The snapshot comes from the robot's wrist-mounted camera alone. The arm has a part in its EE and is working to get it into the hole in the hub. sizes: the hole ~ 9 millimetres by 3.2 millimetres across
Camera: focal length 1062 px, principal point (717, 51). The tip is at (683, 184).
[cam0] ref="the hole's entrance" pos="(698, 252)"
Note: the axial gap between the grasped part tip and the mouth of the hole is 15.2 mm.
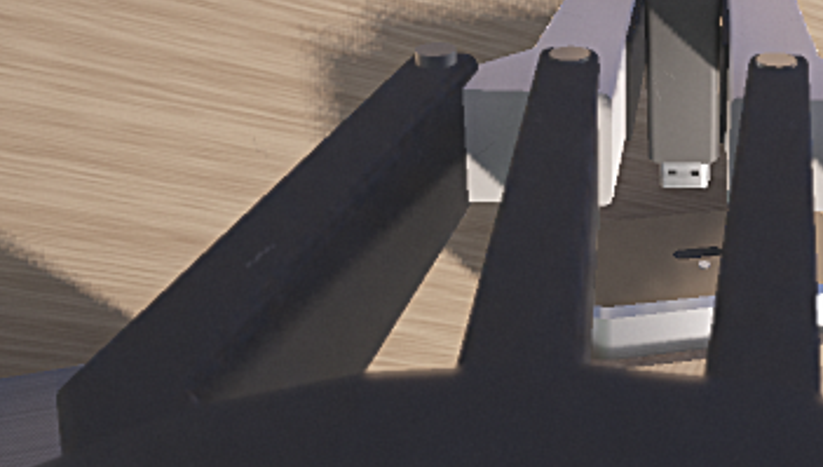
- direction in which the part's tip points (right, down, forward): [-0.01, 0.87, 0.50]
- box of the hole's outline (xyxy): [673, 246, 723, 259]
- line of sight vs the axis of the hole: 59.1 degrees
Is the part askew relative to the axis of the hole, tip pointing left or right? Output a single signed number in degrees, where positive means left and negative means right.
-1.1
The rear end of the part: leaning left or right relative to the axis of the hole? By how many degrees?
left, 1.1 degrees
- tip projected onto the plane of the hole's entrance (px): (681, 263)
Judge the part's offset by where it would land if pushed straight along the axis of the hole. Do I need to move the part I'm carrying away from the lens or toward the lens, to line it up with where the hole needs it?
I need to move it away from the lens.
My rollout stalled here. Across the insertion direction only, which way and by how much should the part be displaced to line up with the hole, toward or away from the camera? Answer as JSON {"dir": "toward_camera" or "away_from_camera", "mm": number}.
{"dir": "away_from_camera", "mm": 3.7}
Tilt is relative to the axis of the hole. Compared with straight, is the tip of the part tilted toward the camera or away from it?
The tip is tilted 9.7° away from the camera.
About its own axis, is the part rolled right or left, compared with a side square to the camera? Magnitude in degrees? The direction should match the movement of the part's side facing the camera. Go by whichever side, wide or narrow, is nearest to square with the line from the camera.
left, 2.0 degrees
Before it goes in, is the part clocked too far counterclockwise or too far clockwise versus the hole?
clockwise
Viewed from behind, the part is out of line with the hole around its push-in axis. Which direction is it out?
Clockwise
